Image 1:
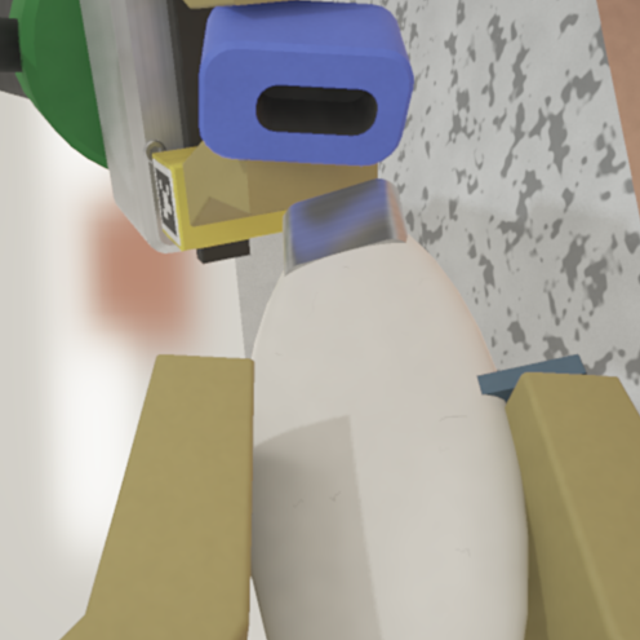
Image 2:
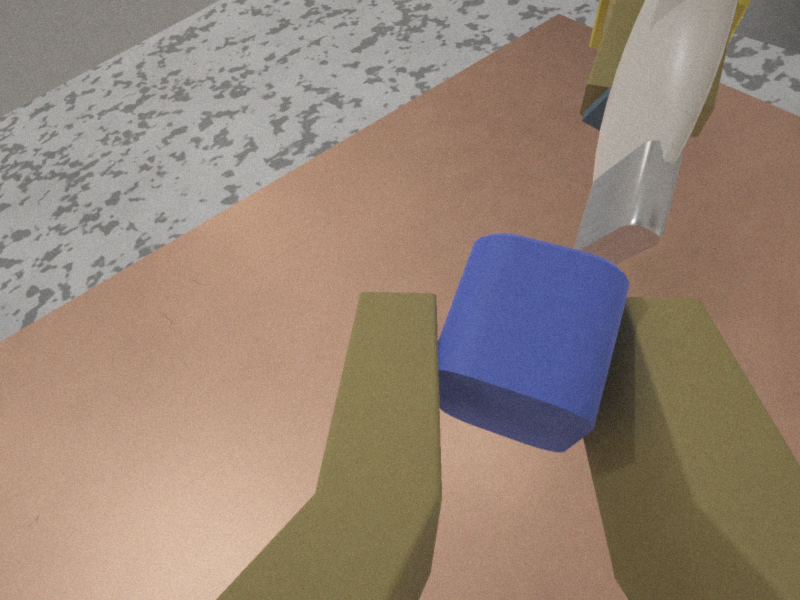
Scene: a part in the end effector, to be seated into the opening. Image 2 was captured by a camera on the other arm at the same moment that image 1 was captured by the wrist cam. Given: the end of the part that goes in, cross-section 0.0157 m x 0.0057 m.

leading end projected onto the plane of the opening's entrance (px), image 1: (334,160)
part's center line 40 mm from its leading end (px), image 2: (670,36)
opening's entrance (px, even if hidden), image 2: (539,300)
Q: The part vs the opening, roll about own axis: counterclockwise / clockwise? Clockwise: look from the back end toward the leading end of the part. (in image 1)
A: counterclockwise
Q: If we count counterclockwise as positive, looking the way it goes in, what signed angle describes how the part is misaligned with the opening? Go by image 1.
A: 24°
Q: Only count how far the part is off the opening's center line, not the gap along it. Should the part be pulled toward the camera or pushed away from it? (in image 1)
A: pulled
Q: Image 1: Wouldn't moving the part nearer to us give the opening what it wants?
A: Yes
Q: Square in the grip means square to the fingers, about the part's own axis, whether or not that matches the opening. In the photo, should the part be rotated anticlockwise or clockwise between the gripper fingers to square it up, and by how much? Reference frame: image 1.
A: It should be rotated 24° clockwise between the fingers.
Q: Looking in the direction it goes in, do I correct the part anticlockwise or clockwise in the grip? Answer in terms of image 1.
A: clockwise
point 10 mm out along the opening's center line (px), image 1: (320,149)
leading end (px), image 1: (339,207)
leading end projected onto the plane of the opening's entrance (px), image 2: (592,326)
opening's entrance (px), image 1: (316,111)
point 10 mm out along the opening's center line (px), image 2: (559,234)
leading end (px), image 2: (612,249)
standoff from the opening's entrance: 11.8 mm
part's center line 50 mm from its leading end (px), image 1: (381,551)
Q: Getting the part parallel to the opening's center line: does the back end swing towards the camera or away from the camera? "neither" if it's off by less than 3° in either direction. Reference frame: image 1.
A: neither
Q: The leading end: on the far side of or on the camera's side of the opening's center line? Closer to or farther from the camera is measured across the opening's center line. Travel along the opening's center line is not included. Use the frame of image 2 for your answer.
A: far side
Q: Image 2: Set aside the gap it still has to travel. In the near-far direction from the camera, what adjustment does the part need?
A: Move it nearer the camera.
